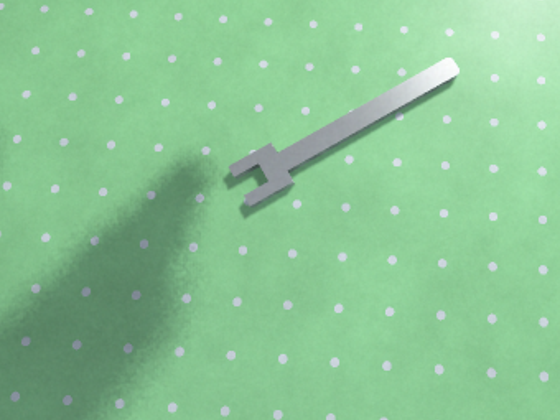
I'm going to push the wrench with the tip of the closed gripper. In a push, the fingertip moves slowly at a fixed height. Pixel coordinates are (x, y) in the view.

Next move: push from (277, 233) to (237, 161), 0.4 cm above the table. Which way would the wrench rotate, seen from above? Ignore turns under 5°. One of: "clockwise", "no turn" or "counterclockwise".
clockwise
